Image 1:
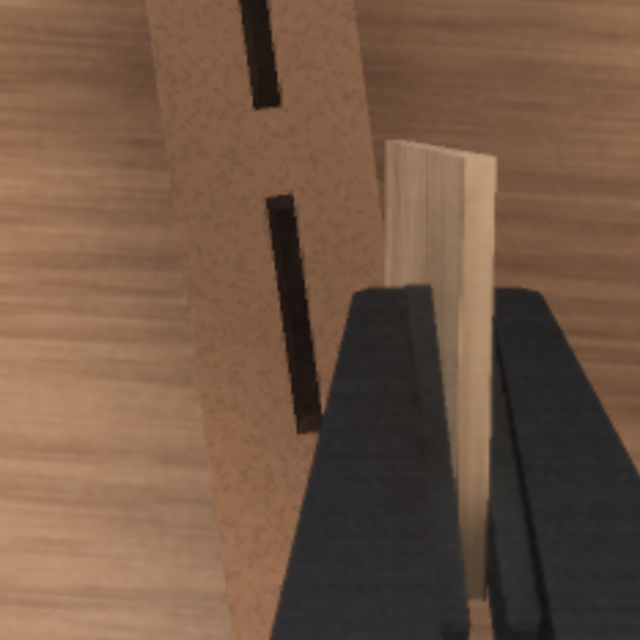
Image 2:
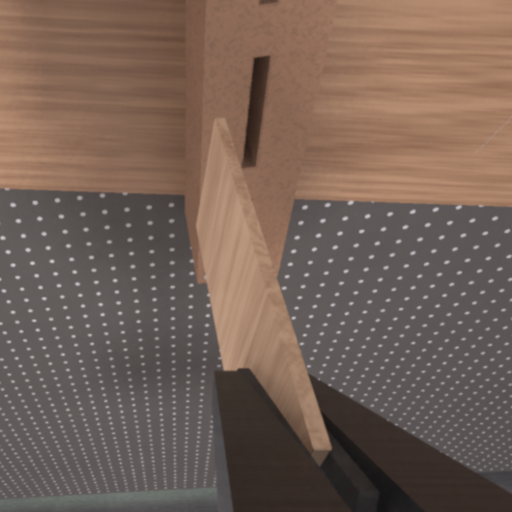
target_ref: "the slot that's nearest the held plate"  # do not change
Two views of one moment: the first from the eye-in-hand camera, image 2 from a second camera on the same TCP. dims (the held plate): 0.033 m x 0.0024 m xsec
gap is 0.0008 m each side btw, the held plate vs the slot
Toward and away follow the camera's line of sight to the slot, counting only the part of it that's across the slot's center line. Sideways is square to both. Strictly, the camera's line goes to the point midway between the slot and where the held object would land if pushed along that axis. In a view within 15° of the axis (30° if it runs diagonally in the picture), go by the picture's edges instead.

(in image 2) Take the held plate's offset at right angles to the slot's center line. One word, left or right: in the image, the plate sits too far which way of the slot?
left
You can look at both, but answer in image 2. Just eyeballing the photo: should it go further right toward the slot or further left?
It should go further right.
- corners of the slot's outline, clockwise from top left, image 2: (254, 58), (271, 56), (256, 167), (242, 169)
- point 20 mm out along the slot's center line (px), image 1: (290, 317)
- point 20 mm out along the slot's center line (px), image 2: (271, 166)
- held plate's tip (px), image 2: (209, 175)
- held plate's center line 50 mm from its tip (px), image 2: (244, 318)
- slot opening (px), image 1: (295, 314)
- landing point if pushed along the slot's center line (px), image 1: (389, 267)
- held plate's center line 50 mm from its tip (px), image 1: (428, 317)
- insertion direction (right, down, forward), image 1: [0.03, -0.05, 1.00]
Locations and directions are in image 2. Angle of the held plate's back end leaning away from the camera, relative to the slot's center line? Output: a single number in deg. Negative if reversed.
-7
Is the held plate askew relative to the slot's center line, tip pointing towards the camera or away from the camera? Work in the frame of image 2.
away
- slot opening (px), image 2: (255, 118)
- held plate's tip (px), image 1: (394, 266)
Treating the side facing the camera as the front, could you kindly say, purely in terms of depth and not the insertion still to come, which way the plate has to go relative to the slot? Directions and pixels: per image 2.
Toward the front
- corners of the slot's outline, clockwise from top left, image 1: (265, 197), (292, 193), (324, 431), (297, 435)
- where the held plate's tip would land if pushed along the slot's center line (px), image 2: (201, 139)
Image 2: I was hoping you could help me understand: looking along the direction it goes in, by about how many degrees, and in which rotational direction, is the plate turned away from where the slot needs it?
8° clockwise
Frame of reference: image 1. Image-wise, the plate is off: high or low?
High
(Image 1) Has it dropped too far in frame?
No
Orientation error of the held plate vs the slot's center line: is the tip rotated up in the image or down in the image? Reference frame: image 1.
up
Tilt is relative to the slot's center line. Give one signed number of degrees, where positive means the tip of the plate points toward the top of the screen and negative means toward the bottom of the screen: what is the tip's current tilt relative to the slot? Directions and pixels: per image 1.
7
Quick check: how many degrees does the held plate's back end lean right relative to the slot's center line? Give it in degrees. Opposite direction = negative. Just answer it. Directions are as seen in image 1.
+2
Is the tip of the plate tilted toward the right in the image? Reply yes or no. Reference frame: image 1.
no
